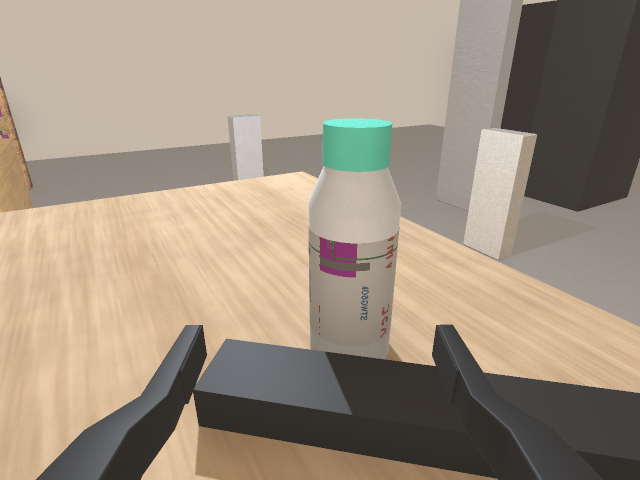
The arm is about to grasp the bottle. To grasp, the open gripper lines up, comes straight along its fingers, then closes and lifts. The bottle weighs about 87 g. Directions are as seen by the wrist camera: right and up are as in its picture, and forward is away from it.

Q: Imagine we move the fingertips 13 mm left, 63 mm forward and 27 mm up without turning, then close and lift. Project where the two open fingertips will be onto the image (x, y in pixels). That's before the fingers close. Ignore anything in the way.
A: (217, 242) and (363, 242)

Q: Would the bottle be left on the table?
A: Yes

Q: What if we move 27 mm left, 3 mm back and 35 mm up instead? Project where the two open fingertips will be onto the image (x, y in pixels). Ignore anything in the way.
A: (102, 214) and (337, 214)

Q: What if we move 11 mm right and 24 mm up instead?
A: (245, 253) and (474, 253)

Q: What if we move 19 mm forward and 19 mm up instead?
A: (222, 266) and (416, 266)

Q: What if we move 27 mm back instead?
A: (168, 372) and (469, 372)

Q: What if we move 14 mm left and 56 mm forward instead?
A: (210, 306) and (361, 306)

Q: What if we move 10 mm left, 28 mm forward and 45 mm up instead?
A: (200, 191) and (383, 191)
